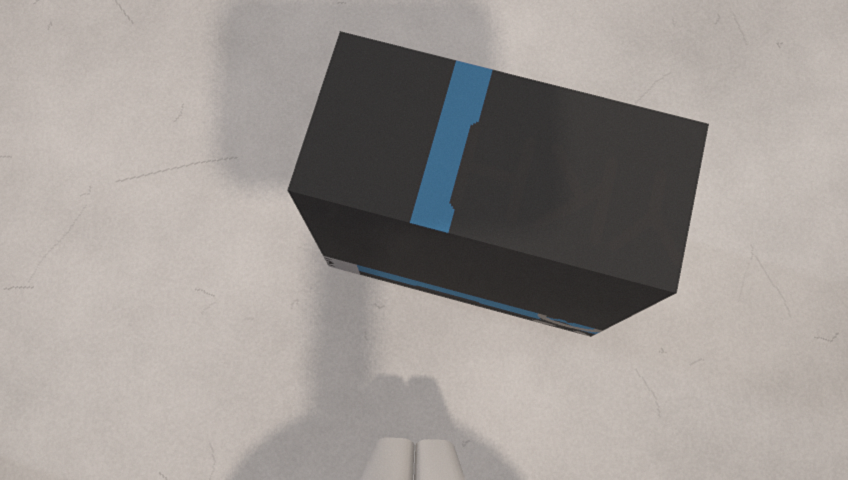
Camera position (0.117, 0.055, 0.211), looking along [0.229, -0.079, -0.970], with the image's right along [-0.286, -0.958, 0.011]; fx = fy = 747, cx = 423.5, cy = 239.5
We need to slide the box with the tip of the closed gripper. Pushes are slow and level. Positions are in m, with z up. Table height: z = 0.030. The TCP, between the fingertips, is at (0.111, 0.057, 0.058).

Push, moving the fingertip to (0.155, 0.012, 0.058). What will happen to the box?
It slides, and turns counterclockwise by about 40° (seen from above).

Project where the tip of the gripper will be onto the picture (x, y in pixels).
(559, 192)

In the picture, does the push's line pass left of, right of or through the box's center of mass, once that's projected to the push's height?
Right of it

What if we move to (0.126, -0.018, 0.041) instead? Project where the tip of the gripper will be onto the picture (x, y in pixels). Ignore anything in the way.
(709, 296)

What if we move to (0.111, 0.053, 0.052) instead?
(434, 452)

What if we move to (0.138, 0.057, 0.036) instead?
(381, 339)

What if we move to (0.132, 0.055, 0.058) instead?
(395, 356)
